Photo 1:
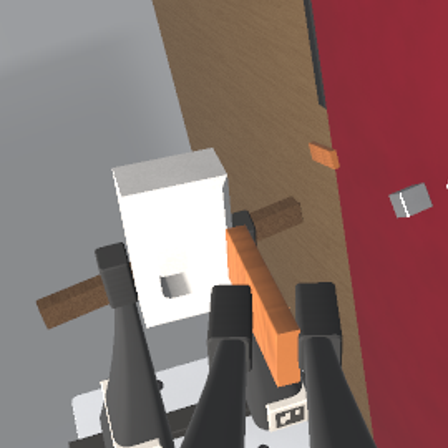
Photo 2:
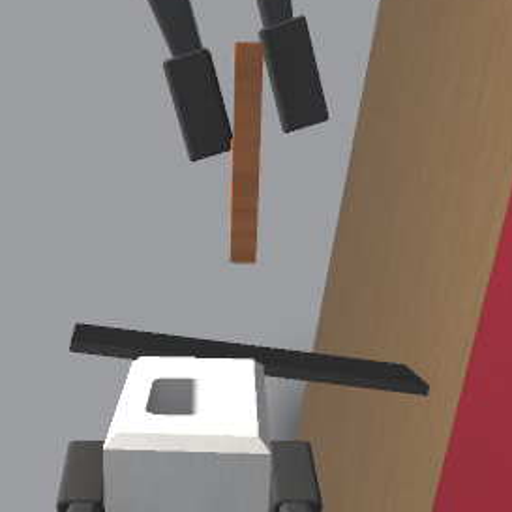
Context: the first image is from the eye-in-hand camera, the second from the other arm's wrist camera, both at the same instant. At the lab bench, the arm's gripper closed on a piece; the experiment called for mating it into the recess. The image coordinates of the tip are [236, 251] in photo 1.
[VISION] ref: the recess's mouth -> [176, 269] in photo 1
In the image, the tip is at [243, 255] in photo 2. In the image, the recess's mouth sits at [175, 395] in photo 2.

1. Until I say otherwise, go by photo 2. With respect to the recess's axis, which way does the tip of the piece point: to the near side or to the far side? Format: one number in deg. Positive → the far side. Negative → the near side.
-0.3

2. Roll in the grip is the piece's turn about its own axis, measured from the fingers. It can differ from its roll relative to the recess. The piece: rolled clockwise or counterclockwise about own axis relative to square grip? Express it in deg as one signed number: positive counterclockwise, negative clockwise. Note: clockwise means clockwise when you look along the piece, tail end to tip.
-0.4

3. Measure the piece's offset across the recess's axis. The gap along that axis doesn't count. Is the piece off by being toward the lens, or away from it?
Away from the lens, 19.5 mm.

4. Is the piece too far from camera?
Yes

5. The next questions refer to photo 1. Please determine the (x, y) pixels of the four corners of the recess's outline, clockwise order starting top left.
[153, 244], [190, 236], [197, 291], [163, 300]

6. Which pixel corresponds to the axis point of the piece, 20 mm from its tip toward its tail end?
[260, 300]

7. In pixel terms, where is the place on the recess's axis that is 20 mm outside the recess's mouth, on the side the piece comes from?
[192, 312]

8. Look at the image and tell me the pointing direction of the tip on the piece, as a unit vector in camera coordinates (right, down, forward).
[-0.30, -0.56, 0.77]

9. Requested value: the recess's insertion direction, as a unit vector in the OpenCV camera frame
[-0.31, -0.56, 0.77]

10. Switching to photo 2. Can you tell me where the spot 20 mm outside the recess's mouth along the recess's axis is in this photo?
[176, 296]

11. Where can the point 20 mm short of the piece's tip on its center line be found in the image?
[246, 155]

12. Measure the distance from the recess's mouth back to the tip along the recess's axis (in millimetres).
24.0

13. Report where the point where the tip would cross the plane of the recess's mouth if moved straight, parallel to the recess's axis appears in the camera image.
[239, 365]

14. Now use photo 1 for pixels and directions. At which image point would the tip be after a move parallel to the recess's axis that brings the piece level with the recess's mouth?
[212, 203]

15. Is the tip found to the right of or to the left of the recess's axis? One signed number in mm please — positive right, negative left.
+16.8

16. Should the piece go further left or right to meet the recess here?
left
